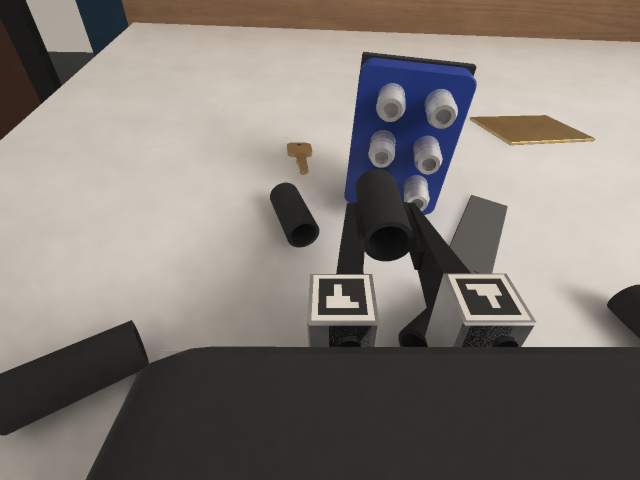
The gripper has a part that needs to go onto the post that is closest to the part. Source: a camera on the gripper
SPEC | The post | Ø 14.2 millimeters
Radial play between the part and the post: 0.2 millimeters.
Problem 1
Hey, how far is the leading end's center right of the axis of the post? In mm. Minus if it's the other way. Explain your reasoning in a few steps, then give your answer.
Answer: Leading end at [375, 186], post at [381, 158]
Gap along the axis ≈ 28.2 mm
Pushed straight on, it lands at [378, 160]
Its miss has a component of 2.8 px left
Scale that way ≈ 1.91 px/mm
Offset = 2.8 / 1.91 = 1.5 mm
=> -1.5
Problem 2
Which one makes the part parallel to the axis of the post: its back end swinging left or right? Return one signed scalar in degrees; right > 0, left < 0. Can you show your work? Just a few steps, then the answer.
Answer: Leading end at [375, 186]
30 mm back along its center line: [384, 224]
If it were straight, that would be at [371, 225]
The difference has a component of 12.8 px right
At about 2.59 px/mm, that's 12.8 / 2.59 = 4.9 mm
Its back end leans asin(4.9 / 30) = 9° that way, so its leading end points left
=> -9
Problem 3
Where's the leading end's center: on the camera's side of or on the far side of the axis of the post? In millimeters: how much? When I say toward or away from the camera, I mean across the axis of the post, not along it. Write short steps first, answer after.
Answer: Leading end at [375, 186], post at [381, 158]
Gap along the axis ≈ 28.2 mm
Pushed straight on, it lands at [378, 160]
Its miss has a component of 2.3 px away from the camera
Scale that way ≈ 1.75 px/mm
Offset = 2.3 / 1.75 = 1.3 mm
=> Far side, 1.3 mm
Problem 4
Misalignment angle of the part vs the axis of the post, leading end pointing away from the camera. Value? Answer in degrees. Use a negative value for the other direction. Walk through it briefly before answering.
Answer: If it were straight, the part would be seen about 30° from end-on
It's seen about 30° from end-on
Its back end leans 30 - 30 = 0°
=> 0
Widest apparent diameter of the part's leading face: 40 px
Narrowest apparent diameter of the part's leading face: 34 px
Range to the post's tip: 17.7 cm
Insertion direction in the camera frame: [0.17, -0.61, 0.77]
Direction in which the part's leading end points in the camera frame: [0.01, -0.61, 0.79]
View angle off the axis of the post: 25°
